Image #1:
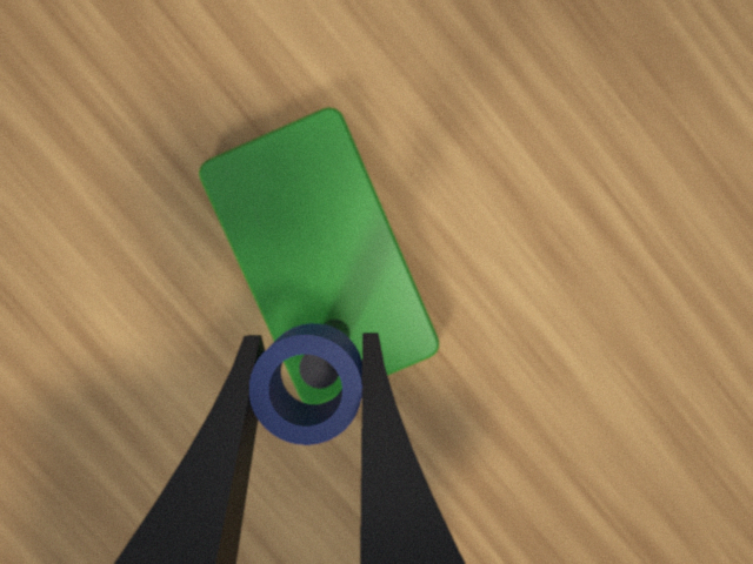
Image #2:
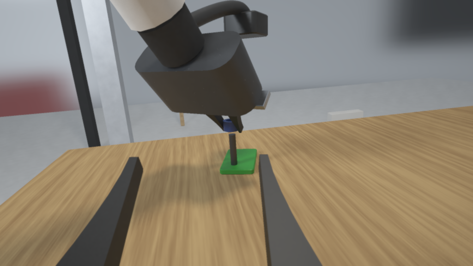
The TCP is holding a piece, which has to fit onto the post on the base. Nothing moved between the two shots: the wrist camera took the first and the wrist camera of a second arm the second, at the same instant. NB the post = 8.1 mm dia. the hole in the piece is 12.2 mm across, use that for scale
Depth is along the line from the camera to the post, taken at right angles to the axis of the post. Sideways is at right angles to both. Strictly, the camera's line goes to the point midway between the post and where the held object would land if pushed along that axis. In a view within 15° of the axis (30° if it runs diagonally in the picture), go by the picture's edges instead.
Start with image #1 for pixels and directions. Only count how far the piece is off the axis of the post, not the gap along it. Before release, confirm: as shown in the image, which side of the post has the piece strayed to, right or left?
Left
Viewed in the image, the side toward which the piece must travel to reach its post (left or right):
Right
